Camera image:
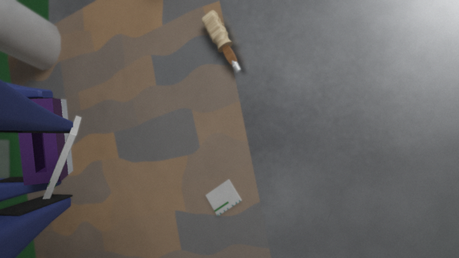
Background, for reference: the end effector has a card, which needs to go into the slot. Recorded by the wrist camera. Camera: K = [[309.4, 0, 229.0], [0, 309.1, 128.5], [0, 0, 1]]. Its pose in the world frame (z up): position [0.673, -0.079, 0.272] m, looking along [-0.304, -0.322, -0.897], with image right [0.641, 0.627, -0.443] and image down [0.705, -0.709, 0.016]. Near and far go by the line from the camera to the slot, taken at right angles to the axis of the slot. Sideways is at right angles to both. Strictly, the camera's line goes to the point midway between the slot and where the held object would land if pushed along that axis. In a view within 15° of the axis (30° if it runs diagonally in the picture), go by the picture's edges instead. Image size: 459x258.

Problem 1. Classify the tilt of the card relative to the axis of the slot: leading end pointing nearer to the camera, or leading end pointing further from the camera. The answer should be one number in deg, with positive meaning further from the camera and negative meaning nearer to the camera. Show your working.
Leading end at (68, 142)
30 mm back along its center line: (60, 165)
If it were straight, that would be at (46, 152)
The difference has a component of 6.4 px nearer to the camera
At about 3.33 px/mm, that's 6.4 / 3.33 = 1.9 mm
Its tail end leans asin(1.9 / 30) = 4° that way, so its leading end points further from the camera
Final answer: +4

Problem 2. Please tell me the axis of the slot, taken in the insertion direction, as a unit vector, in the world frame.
[-0.51, -0.43, -0.75]

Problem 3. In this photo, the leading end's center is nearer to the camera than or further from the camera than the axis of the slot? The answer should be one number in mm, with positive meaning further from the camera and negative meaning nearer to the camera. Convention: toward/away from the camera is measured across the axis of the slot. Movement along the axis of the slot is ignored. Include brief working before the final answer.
Leading end at (68, 142), slot at (38, 141)
Gap along the axis ≈ 2.7 mm
Pushed straight in, it lands at (69, 141)
Its miss has a component of 28.4 px nearer to the camera
Scale that way ≈ 2.58 px/mm
Offset = 28.4 / 2.58 = 11.0 mm
Final answer: -11.0

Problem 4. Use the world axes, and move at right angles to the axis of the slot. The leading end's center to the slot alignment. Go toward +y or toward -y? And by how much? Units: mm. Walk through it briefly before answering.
Move toward the bottom of the picture ≈ -4.7 mm, along [0.83, -0.49, -0.28]
Move further from the camera ≈ 11.0 mm, along [-0.24, -0.76, 0.60]
y: -4.7 × -0.49 + 11.0 × -0.76 = -6.1 mm
Final answer: 6.1 mm -y

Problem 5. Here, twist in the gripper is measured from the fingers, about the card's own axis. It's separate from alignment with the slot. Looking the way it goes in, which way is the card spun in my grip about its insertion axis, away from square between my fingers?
Clockwise

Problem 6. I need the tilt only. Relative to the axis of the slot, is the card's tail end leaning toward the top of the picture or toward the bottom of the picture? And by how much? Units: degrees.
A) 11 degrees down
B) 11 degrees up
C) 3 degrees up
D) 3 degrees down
A

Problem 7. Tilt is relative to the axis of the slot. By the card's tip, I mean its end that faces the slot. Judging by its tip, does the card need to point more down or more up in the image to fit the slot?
down

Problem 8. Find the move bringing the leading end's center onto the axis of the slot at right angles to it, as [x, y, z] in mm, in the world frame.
[-6.6, -6.1, 7.9]

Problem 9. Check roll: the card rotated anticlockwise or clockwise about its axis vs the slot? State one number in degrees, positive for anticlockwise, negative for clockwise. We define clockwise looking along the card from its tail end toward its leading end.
-26

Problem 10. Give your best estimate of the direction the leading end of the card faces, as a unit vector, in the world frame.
[-0.67, -0.37, -0.64]

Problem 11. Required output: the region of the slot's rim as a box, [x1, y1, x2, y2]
[29, 110, 46, 172]

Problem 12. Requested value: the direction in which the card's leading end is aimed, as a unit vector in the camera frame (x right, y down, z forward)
[-0.38, -0.22, 0.90]

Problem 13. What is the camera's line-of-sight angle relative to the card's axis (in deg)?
15
